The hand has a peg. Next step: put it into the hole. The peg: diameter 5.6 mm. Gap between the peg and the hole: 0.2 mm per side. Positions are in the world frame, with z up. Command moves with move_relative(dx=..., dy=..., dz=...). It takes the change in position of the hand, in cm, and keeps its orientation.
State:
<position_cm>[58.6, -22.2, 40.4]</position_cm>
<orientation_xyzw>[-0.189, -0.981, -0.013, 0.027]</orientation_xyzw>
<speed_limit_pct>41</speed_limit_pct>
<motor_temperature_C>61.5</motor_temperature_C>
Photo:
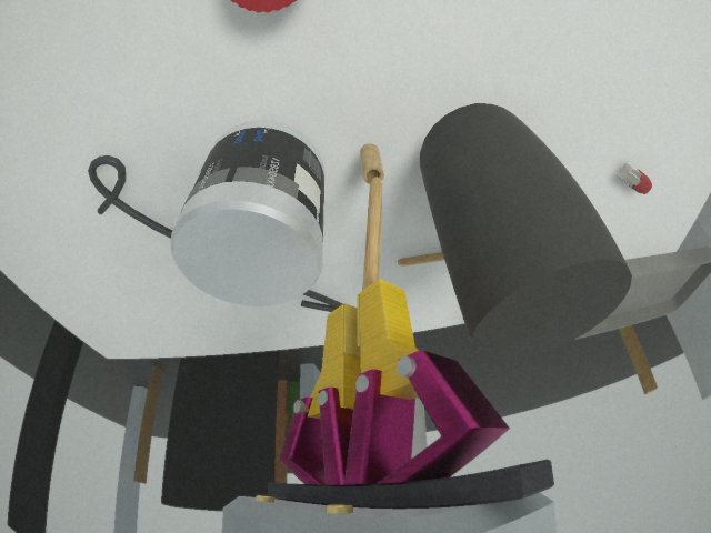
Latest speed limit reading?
41%
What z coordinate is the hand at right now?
40.4
